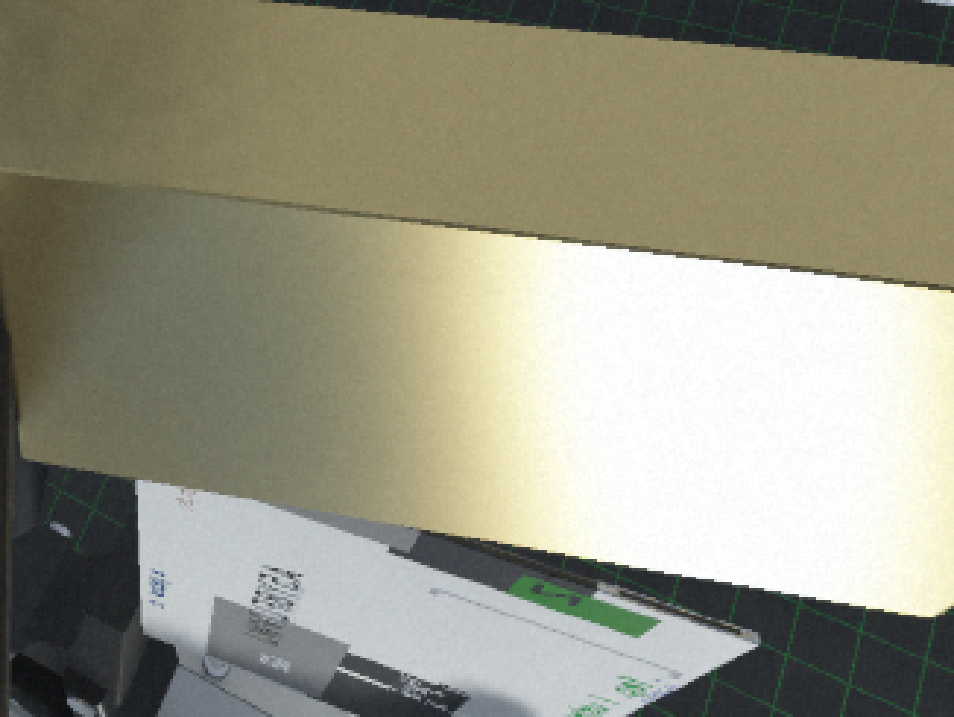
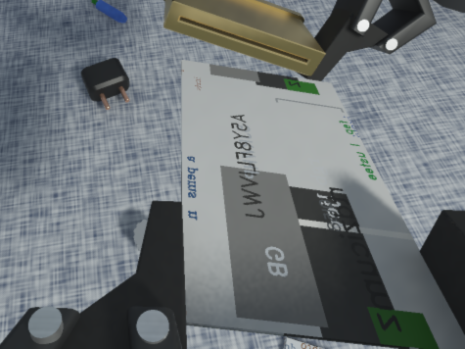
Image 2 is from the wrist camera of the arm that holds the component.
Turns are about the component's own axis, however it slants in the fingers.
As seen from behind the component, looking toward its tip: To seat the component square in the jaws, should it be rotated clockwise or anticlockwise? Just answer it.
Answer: anticlockwise
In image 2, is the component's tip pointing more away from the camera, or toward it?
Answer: away
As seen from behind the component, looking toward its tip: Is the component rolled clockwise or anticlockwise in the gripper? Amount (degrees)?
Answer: clockwise, 7.9°
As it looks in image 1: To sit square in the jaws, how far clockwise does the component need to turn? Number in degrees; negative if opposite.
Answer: +7.9
